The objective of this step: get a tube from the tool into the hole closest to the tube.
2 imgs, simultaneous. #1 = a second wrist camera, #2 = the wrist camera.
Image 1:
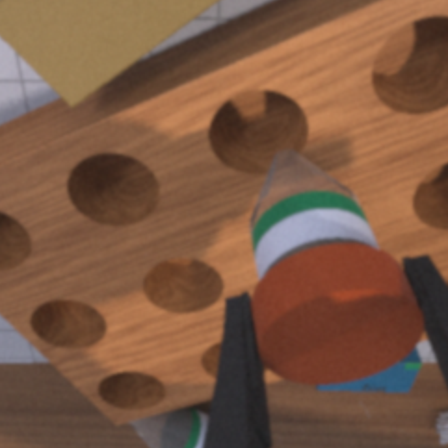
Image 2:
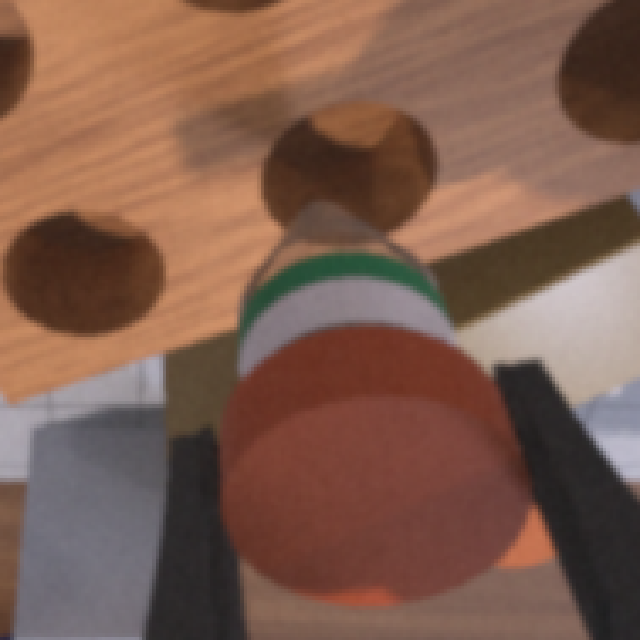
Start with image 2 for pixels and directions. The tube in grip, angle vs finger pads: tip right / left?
right

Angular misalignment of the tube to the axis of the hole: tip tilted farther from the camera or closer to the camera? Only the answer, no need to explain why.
farther

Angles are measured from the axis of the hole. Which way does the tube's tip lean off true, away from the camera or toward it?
Away

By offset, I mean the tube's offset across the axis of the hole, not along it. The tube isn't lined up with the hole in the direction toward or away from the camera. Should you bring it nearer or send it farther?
Farther

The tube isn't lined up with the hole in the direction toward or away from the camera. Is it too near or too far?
Too near

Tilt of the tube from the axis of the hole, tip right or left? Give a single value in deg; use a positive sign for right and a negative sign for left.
2

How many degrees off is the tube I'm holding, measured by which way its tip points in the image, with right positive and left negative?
2°

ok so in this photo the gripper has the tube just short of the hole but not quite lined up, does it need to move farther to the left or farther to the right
farther to the right

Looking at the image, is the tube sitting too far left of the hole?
Yes

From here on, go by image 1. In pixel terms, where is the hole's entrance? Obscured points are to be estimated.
[258, 134]

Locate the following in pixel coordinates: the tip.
[286, 158]

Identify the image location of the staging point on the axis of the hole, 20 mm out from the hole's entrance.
[265, 178]

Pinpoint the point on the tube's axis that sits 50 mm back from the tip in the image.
[337, 327]

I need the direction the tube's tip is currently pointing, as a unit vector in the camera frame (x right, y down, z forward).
[-0.07, -0.64, 0.76]

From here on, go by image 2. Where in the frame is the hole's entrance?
[348, 178]

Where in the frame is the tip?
[320, 219]

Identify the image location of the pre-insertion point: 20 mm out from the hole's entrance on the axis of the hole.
[375, 261]

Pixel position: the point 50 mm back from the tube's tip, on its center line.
[370, 486]

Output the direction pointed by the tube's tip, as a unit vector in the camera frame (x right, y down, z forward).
[0.06, -0.53, 0.84]

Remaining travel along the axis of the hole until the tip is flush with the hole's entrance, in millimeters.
11.1 mm

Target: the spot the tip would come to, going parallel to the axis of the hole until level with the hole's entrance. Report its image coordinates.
[308, 175]

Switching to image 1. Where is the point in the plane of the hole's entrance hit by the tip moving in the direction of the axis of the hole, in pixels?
[280, 135]
